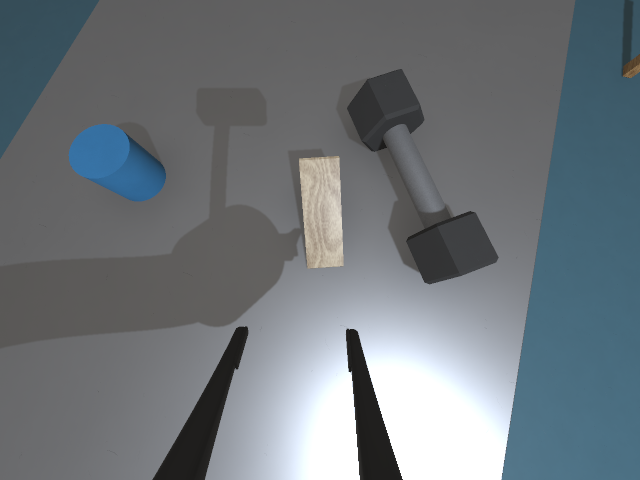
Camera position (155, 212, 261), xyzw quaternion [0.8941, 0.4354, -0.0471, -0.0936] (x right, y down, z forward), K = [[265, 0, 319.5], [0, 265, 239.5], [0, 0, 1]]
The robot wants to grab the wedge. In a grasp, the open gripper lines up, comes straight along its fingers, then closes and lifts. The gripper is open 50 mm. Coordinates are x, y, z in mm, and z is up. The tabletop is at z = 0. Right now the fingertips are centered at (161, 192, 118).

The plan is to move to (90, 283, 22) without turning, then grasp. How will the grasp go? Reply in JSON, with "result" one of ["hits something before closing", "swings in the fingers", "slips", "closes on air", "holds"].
{"result": "hits something before closing"}

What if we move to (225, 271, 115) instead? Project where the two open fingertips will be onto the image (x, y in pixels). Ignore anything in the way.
(444, 330) and (539, 332)

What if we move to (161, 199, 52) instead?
(279, 312) and (345, 313)

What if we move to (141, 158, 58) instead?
(215, 326) and (284, 327)

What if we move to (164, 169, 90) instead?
(232, 352) and (315, 354)
